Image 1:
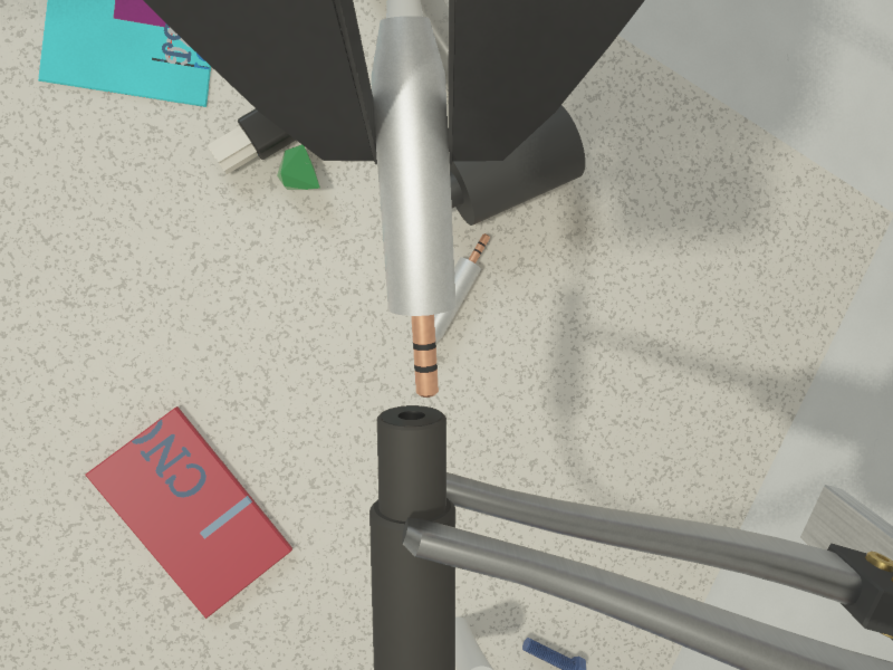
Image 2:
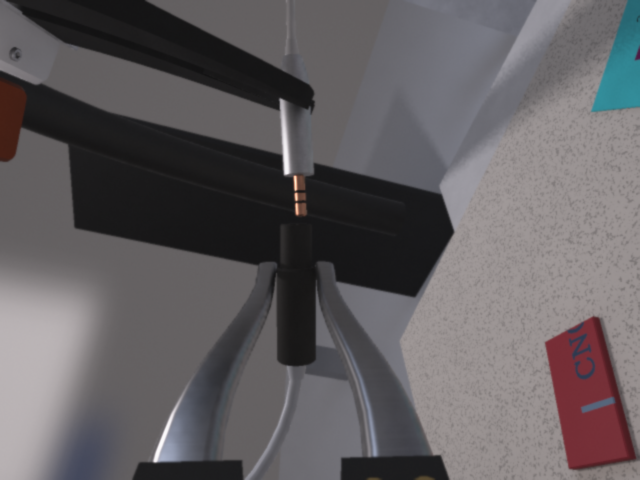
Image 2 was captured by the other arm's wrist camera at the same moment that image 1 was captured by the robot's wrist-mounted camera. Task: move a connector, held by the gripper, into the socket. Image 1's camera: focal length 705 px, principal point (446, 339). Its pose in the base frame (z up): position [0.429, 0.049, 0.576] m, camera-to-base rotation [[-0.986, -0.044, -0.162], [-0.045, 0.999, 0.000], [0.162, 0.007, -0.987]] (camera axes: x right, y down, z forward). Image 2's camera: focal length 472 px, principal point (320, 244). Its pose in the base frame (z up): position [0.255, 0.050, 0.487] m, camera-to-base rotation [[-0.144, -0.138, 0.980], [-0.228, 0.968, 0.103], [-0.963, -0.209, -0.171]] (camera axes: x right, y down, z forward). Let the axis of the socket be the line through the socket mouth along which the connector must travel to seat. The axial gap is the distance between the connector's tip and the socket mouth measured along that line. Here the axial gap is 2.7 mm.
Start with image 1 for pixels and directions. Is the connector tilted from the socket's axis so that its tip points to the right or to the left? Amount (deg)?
Right, 3°

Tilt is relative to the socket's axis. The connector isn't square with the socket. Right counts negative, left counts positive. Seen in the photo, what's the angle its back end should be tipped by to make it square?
-3°

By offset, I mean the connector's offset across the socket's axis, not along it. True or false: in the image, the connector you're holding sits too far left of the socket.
False

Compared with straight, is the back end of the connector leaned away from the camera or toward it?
Toward the camera

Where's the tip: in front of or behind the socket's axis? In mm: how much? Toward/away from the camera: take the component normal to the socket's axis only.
Behind, 2 mm
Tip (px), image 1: (427, 394)
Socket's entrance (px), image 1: (411, 415)
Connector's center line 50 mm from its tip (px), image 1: (406, 48)
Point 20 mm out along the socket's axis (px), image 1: (409, 286)
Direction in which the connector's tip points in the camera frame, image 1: [0.05, 0.96, 0.28]
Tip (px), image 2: (301, 216)
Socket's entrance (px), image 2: (295, 224)
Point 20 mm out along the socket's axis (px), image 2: (295, 165)
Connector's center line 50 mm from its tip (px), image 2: (293, 68)
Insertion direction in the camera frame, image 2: [0.00, 1.00, 0.06]
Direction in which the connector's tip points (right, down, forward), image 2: [0.06, 1.00, 0.01]
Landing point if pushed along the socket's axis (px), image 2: (301, 224)
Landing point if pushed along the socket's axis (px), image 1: (427, 411)

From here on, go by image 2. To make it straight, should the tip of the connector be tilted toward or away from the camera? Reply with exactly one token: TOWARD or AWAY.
AWAY

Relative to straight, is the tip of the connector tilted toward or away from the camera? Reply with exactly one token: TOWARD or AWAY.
TOWARD
